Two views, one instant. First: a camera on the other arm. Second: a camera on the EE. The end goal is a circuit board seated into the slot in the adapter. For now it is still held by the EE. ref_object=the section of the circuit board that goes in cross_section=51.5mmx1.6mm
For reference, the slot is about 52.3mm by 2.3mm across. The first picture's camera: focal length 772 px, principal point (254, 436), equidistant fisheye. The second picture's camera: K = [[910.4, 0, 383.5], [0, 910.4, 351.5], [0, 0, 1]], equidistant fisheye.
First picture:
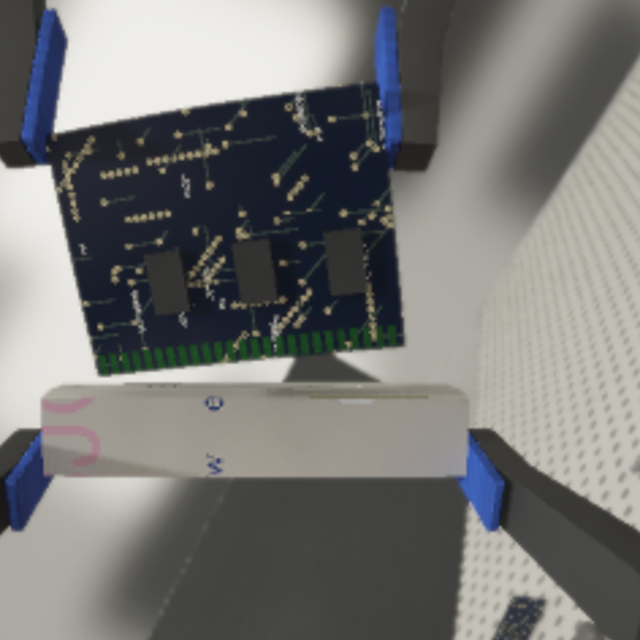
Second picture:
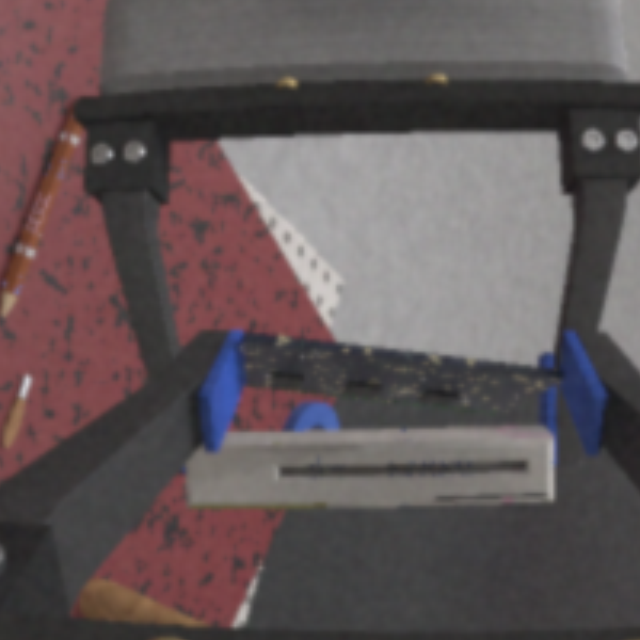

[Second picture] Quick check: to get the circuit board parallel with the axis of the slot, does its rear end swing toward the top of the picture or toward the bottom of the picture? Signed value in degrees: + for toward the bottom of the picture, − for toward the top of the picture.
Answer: 17

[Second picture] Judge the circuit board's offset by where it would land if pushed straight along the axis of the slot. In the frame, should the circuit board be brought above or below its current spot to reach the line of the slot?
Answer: Below

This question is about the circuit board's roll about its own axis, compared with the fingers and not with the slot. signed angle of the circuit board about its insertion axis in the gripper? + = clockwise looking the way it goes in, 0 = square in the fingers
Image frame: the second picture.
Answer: +5°

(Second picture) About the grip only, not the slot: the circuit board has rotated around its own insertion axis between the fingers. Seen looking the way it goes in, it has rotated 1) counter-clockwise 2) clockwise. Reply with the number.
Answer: 2

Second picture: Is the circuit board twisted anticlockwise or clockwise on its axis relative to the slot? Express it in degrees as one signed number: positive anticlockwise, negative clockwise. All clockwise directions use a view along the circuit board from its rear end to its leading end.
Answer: -8

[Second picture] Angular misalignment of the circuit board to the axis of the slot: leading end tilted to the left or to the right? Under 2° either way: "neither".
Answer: Left

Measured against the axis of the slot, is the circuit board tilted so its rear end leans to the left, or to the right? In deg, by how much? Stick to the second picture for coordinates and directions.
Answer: 8° right

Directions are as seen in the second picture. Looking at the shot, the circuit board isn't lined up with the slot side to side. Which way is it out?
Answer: Left

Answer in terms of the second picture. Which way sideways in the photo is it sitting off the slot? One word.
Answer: left

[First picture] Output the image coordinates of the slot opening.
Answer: (216, 386)

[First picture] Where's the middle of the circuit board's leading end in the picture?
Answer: (247, 360)

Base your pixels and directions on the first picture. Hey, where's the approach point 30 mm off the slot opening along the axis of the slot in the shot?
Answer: (216, 223)

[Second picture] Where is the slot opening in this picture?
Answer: (402, 470)

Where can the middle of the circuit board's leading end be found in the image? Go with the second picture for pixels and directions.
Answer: (372, 397)

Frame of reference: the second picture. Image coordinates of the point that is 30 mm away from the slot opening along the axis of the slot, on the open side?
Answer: (406, 508)

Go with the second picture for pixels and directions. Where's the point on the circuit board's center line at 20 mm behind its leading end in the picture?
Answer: (387, 379)

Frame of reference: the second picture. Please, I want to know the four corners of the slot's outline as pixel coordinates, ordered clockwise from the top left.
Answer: (277, 467), (527, 461), (527, 472), (277, 478)

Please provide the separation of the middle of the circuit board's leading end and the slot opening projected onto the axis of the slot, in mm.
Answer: 6

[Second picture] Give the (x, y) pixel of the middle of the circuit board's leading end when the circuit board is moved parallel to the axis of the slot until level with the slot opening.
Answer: (372, 393)

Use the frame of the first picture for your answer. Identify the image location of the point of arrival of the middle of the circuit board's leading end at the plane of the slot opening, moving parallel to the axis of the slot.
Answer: (247, 395)
